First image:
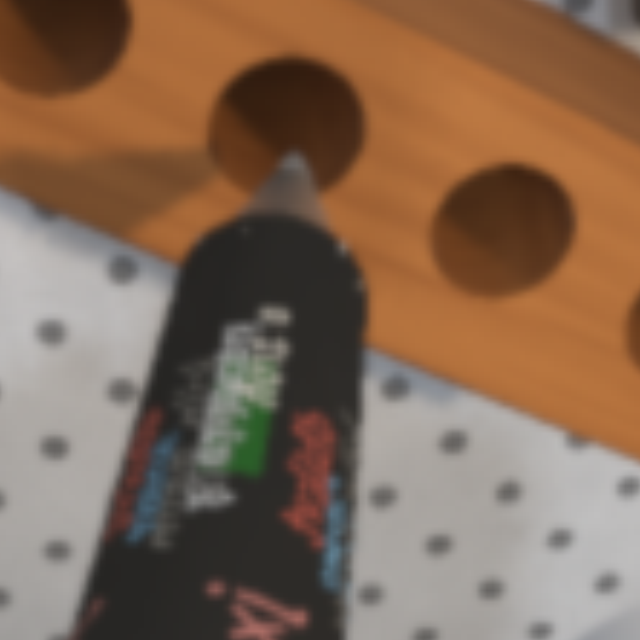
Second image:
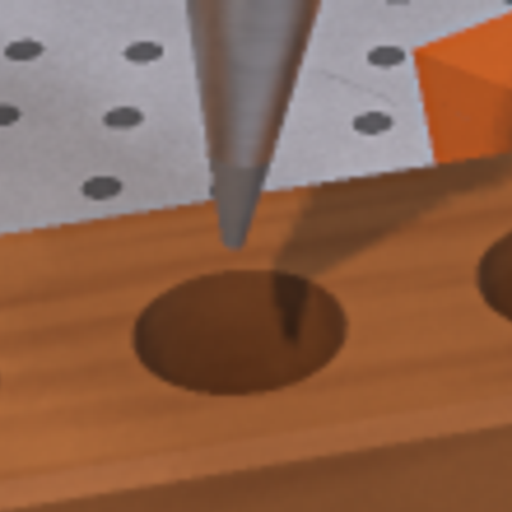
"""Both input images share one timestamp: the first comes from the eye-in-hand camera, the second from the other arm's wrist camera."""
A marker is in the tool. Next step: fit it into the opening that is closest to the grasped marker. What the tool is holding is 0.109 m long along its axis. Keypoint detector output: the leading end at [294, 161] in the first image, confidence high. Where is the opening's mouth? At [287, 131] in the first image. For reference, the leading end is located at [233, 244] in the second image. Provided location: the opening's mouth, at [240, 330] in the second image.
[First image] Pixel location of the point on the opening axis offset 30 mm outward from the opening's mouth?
[322, 277]

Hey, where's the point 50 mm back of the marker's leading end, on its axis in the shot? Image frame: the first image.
[244, 451]

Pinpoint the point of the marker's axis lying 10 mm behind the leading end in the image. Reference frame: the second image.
[243, 110]

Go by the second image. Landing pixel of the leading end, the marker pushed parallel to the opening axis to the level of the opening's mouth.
[241, 331]

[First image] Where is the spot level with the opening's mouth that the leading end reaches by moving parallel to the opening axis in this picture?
[287, 130]

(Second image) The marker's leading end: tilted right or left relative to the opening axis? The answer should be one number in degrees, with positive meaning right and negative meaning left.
-9.1

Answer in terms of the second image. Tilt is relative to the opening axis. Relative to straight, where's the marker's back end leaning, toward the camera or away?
It's leaning away from the camera.

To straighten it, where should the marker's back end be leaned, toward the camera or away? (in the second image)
It should be leaned toward the camera.

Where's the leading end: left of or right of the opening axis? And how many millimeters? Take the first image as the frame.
0.0 mm
